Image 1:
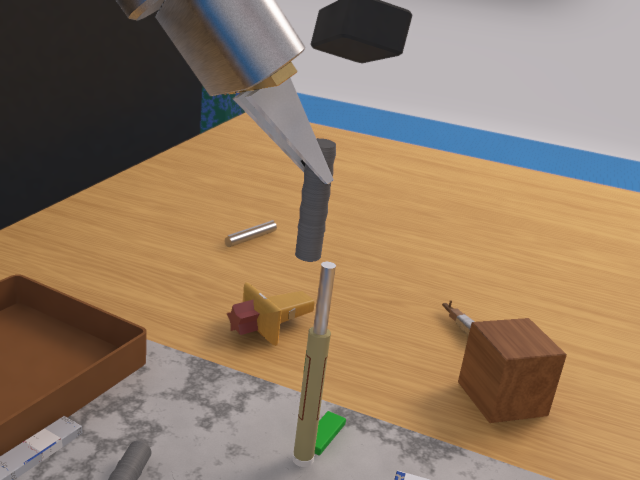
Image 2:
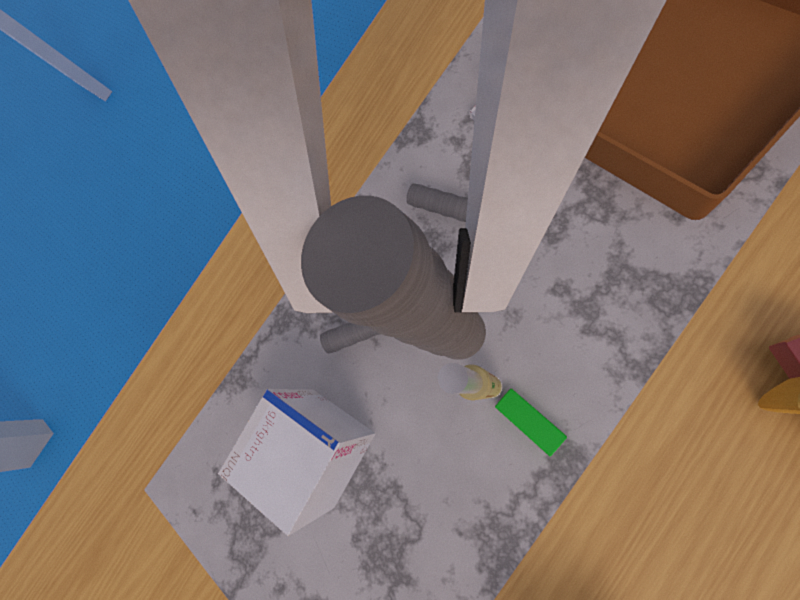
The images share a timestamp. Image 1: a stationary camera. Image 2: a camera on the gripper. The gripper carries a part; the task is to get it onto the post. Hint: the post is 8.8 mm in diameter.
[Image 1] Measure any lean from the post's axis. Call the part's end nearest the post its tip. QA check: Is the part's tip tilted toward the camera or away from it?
The tip is tilted 2° away from the camera.
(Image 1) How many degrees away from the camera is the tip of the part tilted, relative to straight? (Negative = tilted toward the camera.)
2°
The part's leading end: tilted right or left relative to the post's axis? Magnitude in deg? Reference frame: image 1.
Left, 1°
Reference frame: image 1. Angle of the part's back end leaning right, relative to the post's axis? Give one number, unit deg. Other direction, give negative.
1
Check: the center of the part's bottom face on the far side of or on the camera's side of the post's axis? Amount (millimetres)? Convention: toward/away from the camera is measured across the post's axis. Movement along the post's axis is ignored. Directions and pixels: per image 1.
Camera's side, 1.2 mm
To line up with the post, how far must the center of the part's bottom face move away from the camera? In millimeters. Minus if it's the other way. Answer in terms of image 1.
1.2
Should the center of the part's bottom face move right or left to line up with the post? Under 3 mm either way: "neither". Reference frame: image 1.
Right
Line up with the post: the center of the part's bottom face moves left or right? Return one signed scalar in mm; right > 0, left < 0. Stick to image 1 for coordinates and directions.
12.8
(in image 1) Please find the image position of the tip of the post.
(328, 265)
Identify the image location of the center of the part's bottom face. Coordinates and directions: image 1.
(307, 255)
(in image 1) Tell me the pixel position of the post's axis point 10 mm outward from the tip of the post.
(330, 249)
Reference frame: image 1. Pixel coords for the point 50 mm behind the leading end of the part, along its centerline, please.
(318, 177)
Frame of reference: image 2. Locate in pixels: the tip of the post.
(452, 378)
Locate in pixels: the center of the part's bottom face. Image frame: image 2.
(458, 332)
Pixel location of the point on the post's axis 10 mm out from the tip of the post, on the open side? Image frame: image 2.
(446, 376)
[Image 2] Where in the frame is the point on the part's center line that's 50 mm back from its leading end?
(404, 291)
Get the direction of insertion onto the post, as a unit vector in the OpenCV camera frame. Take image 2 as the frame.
[0.28, 0.21, 0.93]
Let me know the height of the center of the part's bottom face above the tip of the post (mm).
5.0 mm
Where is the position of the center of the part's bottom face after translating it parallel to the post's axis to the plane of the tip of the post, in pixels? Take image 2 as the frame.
(460, 334)
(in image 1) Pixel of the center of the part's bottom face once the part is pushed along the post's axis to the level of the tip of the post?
(307, 263)
